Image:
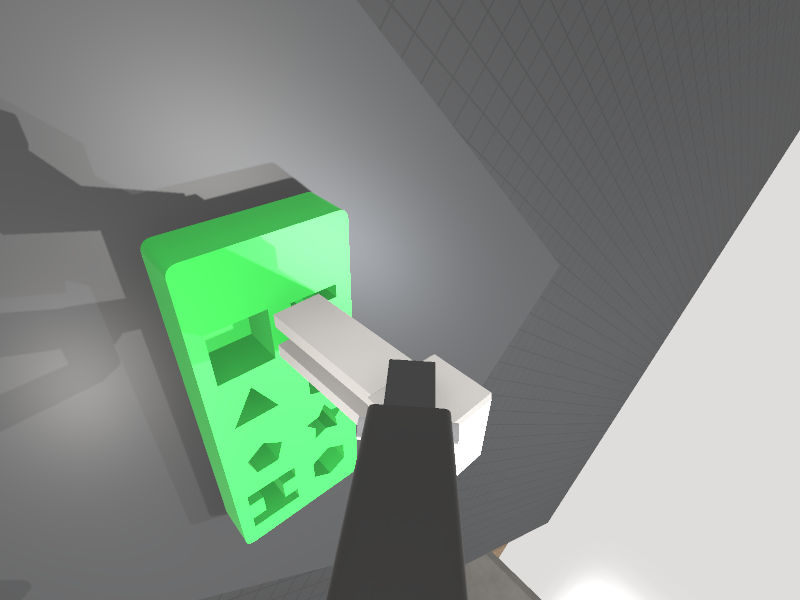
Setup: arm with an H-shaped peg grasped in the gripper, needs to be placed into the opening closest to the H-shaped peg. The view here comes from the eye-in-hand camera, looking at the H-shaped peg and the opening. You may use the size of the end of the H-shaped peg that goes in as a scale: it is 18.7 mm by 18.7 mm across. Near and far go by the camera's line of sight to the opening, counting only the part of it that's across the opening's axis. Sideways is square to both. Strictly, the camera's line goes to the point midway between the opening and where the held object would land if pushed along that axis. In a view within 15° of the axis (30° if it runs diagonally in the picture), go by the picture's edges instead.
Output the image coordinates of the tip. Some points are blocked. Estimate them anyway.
(299,324)

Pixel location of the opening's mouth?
(315,314)

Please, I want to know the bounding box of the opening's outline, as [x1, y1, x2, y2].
[291, 286, 337, 342]

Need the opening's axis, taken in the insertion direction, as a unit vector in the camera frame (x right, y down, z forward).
[-0.67, -0.46, 0.58]

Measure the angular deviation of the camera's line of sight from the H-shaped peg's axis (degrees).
47°

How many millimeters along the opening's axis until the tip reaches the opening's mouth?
2 mm

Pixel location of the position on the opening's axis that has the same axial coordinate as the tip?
(318,316)

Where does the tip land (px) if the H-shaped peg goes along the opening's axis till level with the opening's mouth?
(296,322)

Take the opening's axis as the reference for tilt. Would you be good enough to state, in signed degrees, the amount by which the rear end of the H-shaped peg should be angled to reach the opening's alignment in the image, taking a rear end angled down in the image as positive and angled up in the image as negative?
+2°

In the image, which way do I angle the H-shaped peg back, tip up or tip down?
Tip up

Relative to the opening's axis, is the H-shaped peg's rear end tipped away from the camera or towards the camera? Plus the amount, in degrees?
Away, 1°

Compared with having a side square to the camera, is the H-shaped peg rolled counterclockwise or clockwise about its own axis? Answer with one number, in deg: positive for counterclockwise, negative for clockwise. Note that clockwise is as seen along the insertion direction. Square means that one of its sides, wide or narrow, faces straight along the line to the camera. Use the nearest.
-33

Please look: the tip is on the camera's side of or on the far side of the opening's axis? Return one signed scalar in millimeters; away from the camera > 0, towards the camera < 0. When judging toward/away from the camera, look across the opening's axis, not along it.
-5
